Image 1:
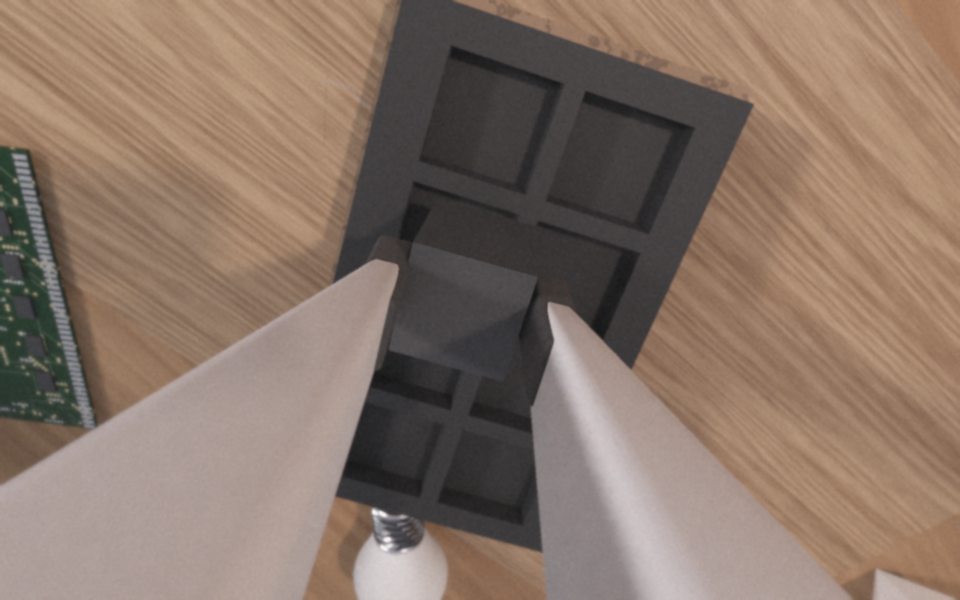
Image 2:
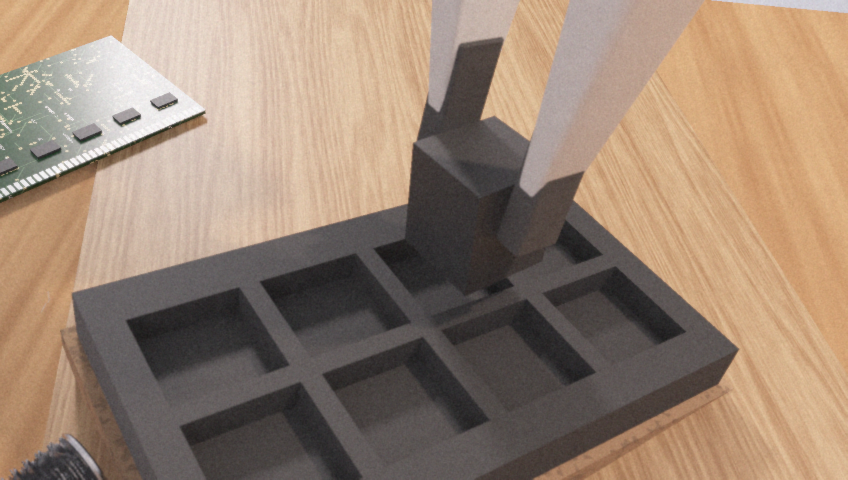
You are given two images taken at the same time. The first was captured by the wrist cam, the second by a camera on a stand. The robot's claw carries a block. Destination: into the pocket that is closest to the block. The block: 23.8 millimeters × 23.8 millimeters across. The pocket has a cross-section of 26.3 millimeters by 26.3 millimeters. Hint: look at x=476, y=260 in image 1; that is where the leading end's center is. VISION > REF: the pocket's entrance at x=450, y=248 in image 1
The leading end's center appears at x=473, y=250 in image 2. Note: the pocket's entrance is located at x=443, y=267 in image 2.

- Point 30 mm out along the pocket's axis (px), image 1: x=439, y=294
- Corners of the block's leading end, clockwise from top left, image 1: x=438, y=198, x=541, y=227, x=512, y=318, x=415, y=291
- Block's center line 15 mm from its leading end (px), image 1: x=468, y=287
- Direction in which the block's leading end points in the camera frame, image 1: [0.11, -0.43, 0.90]
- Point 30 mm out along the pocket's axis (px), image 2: x=467, y=170
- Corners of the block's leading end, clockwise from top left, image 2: x=404, y=239, x=480, y=209, x=542, y=261, x=465, y=296
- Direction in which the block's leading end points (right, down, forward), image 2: [-0.08, 0.77, 0.64]
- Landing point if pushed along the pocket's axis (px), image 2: x=464, y=280
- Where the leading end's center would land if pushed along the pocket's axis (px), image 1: x=478, y=247

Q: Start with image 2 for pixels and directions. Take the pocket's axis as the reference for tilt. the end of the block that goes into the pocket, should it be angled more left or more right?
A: left

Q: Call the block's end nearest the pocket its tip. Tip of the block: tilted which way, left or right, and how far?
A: 5° to the right

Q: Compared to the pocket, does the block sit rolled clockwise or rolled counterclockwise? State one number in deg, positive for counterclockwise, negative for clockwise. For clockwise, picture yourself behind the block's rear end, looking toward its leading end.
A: 3

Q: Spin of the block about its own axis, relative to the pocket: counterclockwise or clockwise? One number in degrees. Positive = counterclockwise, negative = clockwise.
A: 3

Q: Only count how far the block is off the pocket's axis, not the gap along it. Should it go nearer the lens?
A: No

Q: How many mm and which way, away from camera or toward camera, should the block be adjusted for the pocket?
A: 2.8 mm away from the camera.
